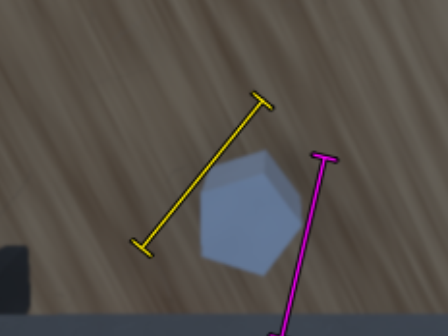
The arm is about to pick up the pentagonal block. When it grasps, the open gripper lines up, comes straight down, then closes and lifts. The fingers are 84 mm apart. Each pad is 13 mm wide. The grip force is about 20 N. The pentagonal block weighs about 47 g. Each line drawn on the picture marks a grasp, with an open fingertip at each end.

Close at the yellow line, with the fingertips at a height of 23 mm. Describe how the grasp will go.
It slips out as the fingers close.
